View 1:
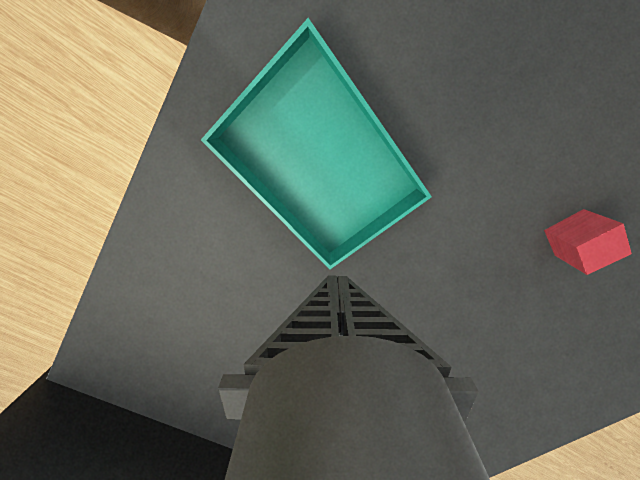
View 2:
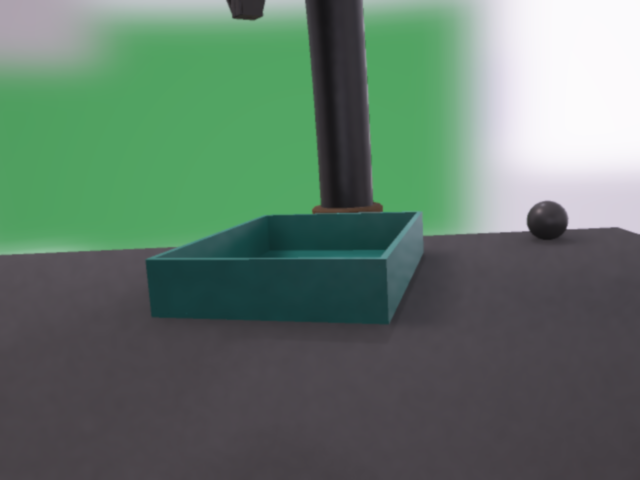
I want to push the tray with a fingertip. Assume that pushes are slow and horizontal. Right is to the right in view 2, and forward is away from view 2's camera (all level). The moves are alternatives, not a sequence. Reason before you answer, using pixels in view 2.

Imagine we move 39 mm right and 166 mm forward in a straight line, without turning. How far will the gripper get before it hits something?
Path of the gripper's tip: (247, 17) to (312, 53)
Height above the table: 180 mm to 180 mm
Nothing is in the way.
Answer: All the way

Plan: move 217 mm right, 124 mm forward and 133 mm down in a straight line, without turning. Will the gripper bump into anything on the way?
Path of the gripper's tip: (247, 17) to (522, 191)
Height above the table: 180 mm to 47 mm
Nothing is in the way.
Answer: No

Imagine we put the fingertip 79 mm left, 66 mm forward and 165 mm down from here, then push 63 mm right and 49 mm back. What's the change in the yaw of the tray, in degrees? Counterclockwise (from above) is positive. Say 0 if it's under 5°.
Center of mass: (310, 265)
Path: (174, 258) to (245, 266)
Looking along the push, its line passes 41 mm right of the center of mass.
Pushing on the right turns it counterclockwise.
Answer: 19
